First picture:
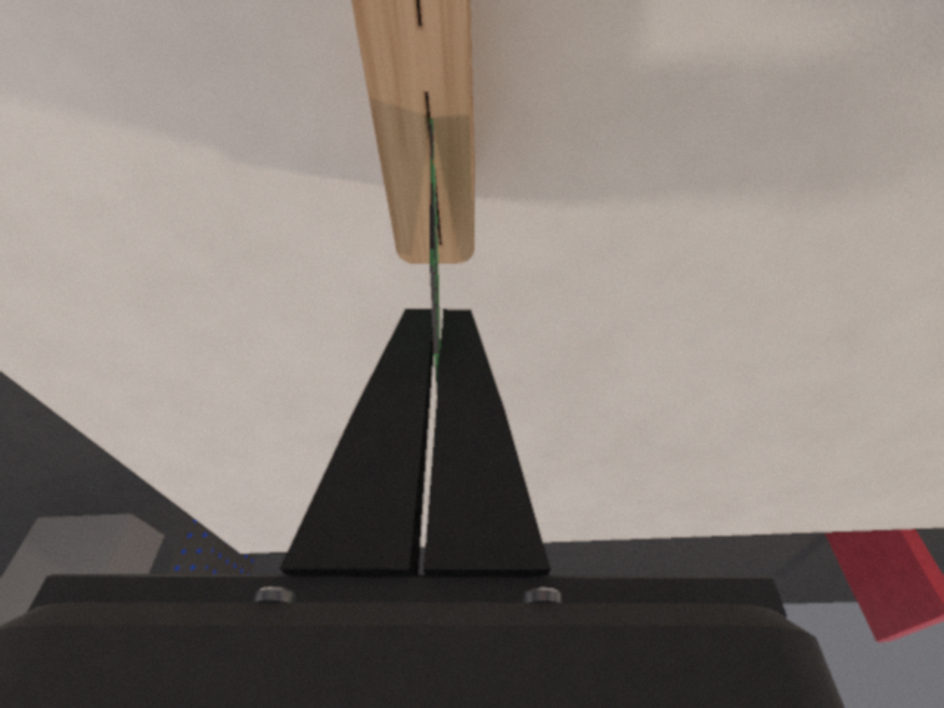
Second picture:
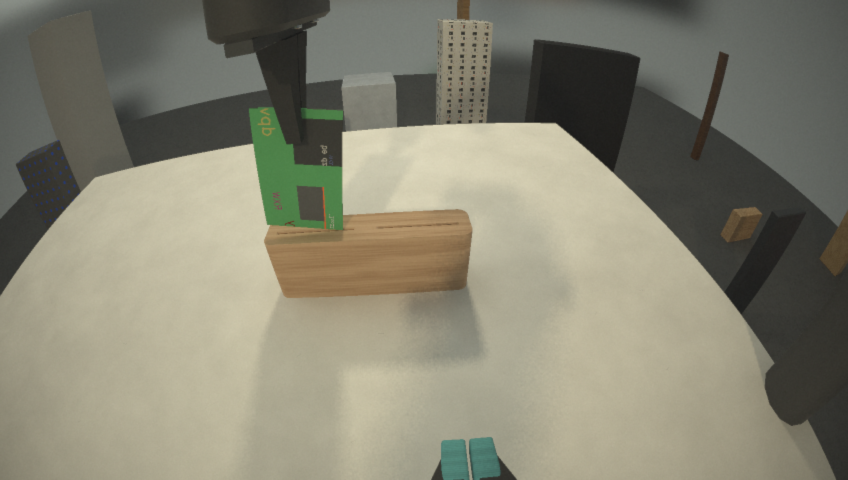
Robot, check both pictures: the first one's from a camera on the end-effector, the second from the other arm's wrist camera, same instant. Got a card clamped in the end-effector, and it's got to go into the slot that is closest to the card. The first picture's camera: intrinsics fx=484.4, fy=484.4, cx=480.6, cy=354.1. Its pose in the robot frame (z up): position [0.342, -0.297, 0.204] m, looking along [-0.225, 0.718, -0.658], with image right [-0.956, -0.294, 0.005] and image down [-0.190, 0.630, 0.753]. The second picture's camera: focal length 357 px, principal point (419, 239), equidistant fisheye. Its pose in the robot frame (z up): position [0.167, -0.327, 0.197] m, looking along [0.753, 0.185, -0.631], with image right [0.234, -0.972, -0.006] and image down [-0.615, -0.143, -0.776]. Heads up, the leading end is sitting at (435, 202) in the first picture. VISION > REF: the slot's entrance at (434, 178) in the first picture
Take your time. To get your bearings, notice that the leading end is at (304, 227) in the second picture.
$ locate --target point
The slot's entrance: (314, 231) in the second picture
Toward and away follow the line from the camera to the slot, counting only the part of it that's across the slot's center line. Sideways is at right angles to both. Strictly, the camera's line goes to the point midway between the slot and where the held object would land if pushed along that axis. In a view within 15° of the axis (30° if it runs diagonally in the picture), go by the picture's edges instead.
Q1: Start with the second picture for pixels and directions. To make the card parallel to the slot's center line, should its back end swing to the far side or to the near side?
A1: Far side
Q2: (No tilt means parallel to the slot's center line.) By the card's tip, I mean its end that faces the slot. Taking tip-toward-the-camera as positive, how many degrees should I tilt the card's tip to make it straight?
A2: 6.2 degrees
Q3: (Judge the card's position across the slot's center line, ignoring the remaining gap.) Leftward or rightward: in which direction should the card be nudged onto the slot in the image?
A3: Rightward
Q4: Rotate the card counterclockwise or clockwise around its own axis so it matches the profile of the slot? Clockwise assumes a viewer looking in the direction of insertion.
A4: Counterclockwise
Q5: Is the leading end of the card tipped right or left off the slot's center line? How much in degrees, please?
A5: 5.6° left
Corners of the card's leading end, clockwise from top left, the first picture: (430, 122), (433, 122), (438, 267), (436, 267)
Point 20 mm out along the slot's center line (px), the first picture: (430, 212)
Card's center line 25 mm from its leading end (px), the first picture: (435, 237)
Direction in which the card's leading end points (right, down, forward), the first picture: [-0.08, -0.66, 0.75]
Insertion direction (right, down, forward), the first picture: [-0.01, -0.75, 0.66]
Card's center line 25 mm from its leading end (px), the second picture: (301, 197)
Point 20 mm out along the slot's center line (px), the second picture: (309, 206)
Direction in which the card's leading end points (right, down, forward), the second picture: [-0.12, 0.73, 0.67]
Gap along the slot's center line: 3.6 mm
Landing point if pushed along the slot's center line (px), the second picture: (305, 231)
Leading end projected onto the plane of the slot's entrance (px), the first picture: (435, 196)
